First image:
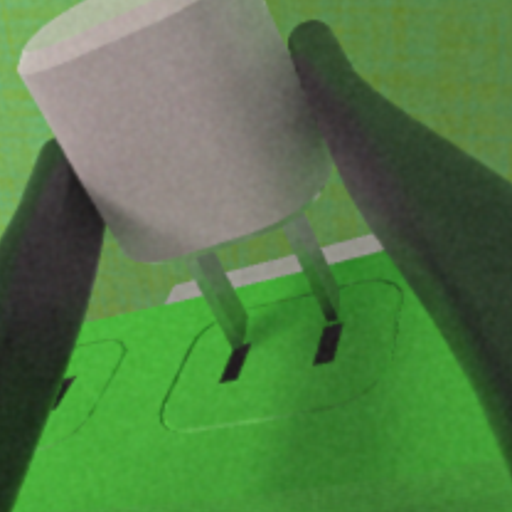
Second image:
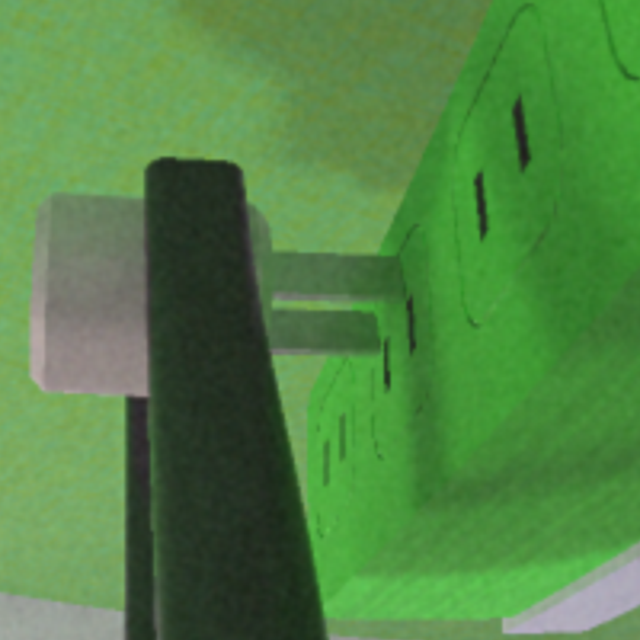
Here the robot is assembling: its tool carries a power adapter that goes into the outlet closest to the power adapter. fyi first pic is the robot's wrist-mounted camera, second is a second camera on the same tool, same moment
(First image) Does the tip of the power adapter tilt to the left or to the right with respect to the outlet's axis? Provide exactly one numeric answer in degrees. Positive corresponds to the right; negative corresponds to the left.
0
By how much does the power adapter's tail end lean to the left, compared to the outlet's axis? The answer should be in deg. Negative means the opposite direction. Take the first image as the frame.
0
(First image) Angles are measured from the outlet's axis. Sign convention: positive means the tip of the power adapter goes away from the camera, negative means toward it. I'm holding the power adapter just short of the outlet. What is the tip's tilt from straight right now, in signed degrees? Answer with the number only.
3
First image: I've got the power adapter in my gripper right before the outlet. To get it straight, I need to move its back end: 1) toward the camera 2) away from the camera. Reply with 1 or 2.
2
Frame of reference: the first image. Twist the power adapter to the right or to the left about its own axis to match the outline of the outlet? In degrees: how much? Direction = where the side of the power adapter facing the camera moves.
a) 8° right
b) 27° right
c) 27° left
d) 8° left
d
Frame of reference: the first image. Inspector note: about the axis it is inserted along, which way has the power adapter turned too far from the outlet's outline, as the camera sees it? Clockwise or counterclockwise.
counterclockwise
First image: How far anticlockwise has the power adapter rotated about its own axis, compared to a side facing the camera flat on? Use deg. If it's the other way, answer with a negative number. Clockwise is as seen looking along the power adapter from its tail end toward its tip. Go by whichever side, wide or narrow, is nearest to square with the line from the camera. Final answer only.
-19
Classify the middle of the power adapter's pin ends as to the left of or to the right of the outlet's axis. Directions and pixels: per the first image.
right
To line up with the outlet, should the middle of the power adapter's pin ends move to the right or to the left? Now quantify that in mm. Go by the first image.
left, 2.5 mm
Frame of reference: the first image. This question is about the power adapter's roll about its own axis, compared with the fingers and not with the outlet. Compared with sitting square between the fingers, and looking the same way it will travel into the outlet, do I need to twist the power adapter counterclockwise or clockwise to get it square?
counterclockwise
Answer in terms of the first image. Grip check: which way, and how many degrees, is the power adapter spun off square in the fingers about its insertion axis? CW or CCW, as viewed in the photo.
CW 9°
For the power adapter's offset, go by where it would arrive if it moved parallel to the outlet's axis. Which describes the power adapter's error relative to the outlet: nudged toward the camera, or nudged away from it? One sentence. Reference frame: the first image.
It's nudged away from the camera.
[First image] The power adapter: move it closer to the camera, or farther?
Closer
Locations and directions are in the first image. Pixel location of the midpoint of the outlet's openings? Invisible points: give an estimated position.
[280, 353]
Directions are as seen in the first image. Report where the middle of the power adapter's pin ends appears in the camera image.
[287, 321]
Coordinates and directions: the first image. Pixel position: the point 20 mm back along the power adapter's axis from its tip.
[222, 192]
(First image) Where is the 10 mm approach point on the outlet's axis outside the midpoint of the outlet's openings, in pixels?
[247, 289]
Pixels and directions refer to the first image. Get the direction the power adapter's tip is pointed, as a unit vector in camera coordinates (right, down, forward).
[0.46, 0.82, 0.33]
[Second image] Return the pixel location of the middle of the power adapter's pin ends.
[390, 307]
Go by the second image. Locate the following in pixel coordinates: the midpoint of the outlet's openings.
[398, 345]
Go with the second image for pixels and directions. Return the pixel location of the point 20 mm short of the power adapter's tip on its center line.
[238, 303]
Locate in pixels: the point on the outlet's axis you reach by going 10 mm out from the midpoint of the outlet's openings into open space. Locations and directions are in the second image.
[321, 341]
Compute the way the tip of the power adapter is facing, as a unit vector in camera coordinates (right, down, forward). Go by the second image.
[0.99, 0.06, 0.13]
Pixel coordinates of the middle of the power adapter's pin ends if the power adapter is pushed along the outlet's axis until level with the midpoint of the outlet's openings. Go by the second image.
[396, 308]
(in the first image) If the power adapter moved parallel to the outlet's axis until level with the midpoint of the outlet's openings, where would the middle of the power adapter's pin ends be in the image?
[290, 326]
